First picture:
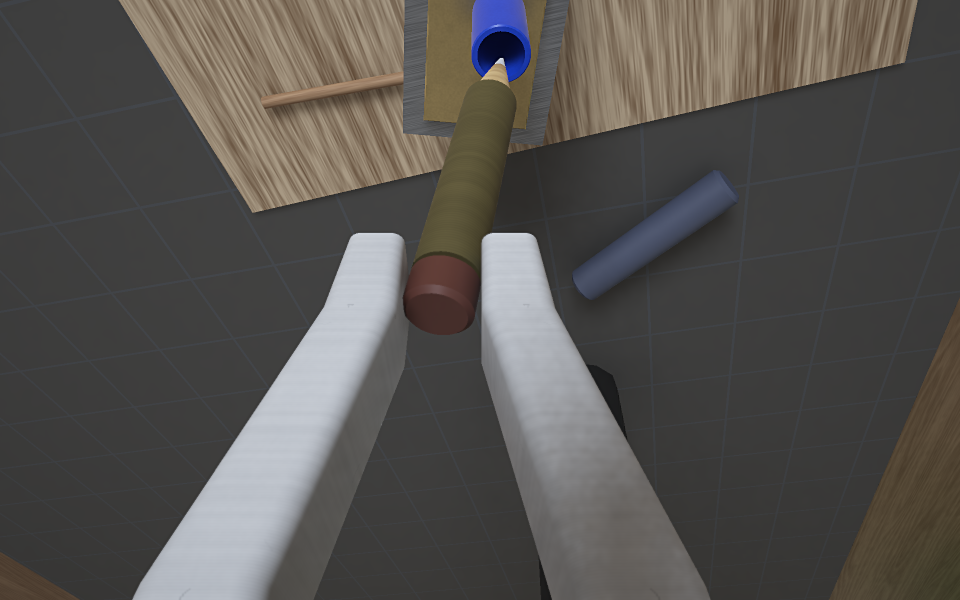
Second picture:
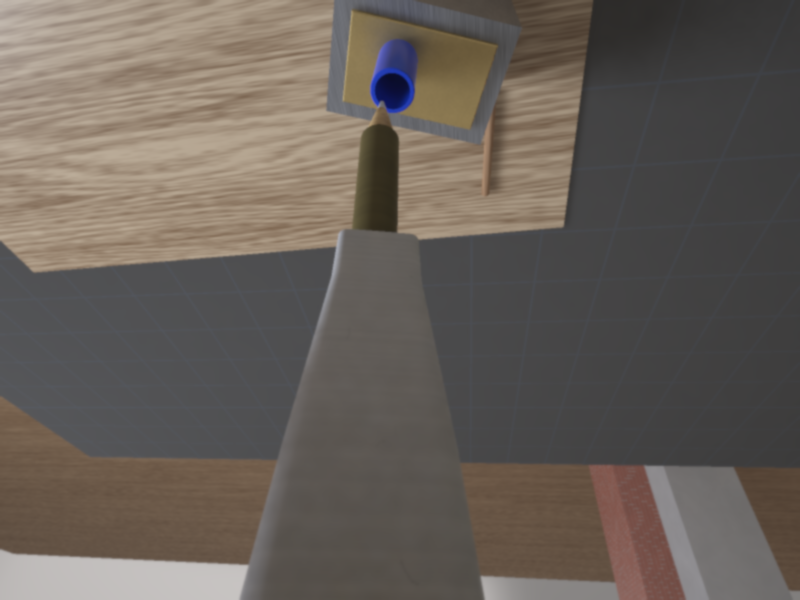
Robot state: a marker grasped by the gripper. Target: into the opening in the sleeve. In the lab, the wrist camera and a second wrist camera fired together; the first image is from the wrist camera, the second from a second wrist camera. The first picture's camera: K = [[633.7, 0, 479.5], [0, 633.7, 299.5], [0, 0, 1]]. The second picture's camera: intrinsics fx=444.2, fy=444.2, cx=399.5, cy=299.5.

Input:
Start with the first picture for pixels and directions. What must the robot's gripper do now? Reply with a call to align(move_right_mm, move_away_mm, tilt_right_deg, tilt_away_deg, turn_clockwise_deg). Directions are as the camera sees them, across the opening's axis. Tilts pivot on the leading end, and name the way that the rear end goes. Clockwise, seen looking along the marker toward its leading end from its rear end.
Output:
align(0.0, 2.9, 9, -3, 0)
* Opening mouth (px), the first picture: (501, 55)
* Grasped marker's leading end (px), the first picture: (501, 60)
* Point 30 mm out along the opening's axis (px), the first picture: (504, 107)
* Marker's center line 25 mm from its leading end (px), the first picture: (488, 111)
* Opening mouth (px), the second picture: (392, 91)
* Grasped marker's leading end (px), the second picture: (382, 102)
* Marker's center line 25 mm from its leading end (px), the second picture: (379, 148)
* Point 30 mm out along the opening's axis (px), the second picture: (385, 130)
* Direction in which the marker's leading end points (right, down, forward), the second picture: [0.01, -0.83, 0.56]
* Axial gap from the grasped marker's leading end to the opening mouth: 10 mm
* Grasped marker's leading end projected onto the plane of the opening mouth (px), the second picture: (384, 91)
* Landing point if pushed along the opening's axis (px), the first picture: (500, 44)
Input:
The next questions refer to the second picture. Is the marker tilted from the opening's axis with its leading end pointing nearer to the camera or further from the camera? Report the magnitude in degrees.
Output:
8 degrees nearer
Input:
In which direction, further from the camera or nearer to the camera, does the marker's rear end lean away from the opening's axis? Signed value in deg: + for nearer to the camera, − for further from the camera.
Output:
-8
